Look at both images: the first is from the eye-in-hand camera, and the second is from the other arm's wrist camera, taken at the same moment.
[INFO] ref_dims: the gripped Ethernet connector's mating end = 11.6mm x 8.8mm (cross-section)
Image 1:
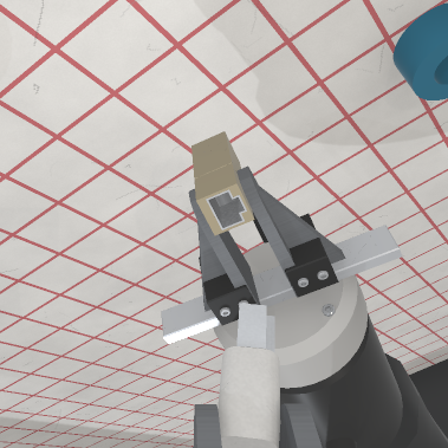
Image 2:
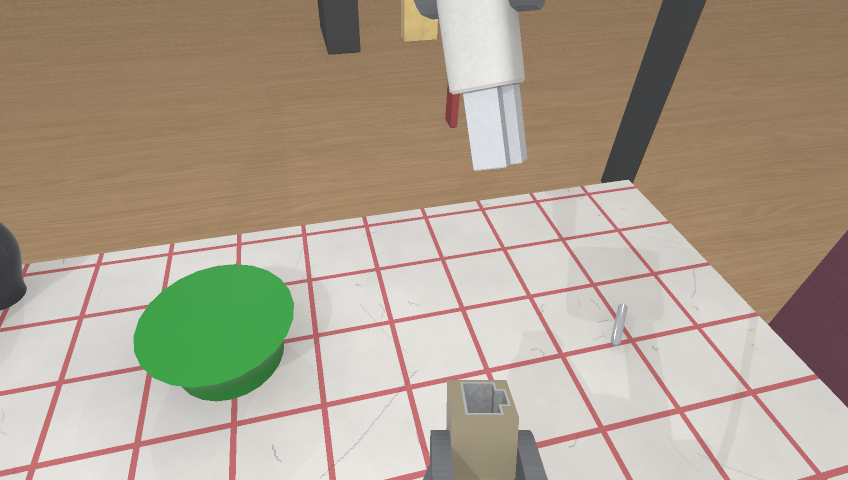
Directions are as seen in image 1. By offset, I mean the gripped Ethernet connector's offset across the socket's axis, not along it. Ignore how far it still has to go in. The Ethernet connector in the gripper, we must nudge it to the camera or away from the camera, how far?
To the camera, 1.0 mm.

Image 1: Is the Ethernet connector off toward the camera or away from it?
away

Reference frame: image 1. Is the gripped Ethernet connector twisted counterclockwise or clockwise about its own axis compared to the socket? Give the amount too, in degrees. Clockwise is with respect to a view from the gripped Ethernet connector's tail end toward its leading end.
25° clockwise

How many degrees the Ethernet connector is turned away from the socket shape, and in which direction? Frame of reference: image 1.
25° clockwise

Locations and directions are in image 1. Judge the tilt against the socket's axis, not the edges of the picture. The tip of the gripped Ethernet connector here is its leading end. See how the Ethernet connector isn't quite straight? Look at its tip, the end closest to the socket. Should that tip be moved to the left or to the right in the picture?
Left

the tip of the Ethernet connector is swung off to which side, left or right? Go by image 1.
right

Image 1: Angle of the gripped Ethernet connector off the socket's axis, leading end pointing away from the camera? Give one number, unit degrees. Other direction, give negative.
-3

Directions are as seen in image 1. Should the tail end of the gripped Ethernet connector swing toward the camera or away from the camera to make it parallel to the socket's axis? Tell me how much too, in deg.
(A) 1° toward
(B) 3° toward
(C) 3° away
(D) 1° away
B

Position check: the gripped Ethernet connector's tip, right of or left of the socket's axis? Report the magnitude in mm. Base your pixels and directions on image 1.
1.7 mm right

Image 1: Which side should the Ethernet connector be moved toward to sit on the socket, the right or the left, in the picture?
left
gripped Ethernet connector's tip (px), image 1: x=251, y=320
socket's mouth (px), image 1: x=225, y=210
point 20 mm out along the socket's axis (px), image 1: x=231, y=242
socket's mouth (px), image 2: x=480, y=397
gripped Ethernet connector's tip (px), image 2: x=497, y=164
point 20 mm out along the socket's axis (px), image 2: x=483, y=319
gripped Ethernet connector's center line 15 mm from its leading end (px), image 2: x=488, y=88
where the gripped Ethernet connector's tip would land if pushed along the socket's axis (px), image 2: x=487, y=401
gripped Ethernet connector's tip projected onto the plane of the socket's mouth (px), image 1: x=231, y=212
